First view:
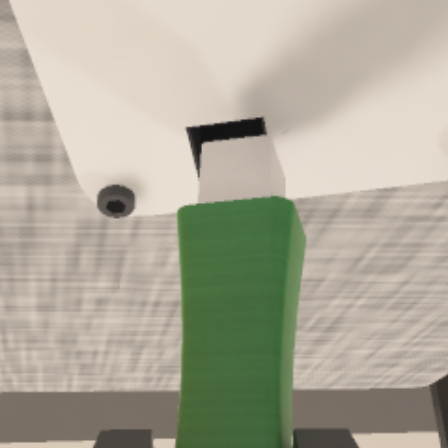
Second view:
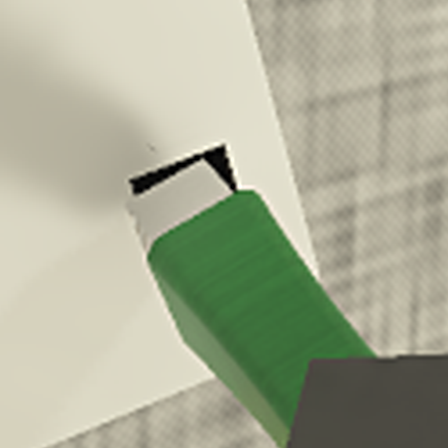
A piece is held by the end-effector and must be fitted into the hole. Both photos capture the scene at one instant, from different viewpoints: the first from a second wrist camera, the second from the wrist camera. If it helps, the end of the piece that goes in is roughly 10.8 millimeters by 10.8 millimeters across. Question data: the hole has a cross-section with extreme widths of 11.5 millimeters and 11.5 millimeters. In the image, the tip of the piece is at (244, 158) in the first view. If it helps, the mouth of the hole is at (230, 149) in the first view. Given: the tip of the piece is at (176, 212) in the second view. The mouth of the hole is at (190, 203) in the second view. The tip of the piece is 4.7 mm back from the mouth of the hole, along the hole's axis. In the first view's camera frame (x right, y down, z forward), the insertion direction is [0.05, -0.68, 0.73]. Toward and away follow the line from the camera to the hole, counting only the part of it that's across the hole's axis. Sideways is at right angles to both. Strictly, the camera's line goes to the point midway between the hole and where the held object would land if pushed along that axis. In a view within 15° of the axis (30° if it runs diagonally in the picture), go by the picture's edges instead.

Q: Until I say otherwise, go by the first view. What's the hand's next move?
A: Tilt the piece's tail end 4° right and 8° closer to the camera, pivoting on its tip. Turn it 5° clockwise, as seen from its tail end. Move the piece 2.1 mm left and 2.6 mm farther from the camera. Then guide it straight in.
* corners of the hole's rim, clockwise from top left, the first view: (189, 129), (260, 119), (269, 169), (201, 178)
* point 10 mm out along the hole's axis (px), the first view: (232, 194)
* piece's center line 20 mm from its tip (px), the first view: (240, 269)
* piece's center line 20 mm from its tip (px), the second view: (250, 305)
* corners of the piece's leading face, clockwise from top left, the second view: (125, 202), (200, 160), (225, 222), (153, 264)
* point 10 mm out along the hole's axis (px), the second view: (211, 243)
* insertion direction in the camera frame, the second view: [-0.31, -0.34, 0.89]
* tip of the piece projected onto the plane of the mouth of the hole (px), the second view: (167, 194)
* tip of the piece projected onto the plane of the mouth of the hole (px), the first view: (242, 137)

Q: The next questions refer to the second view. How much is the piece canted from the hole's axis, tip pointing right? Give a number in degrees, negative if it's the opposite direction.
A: -7

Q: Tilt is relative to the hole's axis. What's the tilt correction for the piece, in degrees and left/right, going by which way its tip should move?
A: 7° right
